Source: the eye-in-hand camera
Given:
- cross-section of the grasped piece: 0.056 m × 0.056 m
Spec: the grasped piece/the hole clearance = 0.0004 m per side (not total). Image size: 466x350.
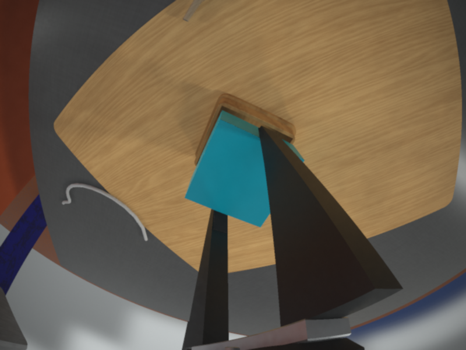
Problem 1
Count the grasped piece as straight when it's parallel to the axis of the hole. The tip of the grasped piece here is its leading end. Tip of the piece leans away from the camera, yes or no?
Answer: Yes
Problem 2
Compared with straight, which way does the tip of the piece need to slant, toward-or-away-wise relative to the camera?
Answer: Toward the camera
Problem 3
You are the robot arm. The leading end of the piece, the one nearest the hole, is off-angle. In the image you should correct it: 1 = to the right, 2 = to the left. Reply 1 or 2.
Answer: 1
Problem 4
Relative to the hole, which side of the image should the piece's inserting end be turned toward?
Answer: Right
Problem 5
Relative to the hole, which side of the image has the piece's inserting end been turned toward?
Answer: Left
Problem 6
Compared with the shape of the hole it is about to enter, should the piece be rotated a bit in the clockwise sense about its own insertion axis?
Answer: No
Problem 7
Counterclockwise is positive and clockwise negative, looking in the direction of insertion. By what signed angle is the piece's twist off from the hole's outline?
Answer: -2°
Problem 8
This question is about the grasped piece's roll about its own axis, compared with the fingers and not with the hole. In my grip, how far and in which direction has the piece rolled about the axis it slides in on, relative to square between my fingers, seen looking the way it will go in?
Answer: 3° counterclockwise
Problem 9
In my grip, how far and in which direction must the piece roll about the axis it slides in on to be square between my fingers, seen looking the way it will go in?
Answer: 3° clockwise
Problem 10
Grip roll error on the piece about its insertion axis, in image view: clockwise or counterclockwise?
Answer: counterclockwise
